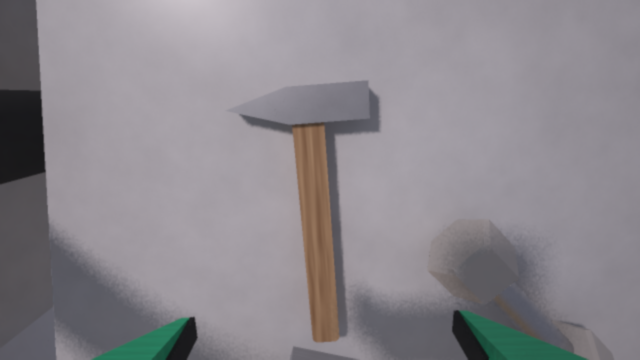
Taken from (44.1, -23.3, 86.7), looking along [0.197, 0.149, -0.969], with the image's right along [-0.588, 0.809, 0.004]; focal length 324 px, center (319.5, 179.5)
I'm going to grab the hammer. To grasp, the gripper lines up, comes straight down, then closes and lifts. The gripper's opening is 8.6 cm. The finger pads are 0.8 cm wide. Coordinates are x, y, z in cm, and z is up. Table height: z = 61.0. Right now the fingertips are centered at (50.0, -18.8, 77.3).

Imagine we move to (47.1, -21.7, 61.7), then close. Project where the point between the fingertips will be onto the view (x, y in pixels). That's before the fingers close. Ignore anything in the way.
(312, 142)

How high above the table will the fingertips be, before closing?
0.7 cm

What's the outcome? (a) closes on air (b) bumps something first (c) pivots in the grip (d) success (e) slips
d

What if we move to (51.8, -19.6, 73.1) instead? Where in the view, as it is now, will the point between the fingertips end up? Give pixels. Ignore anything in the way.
(286, 281)

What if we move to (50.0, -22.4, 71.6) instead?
(263, 208)
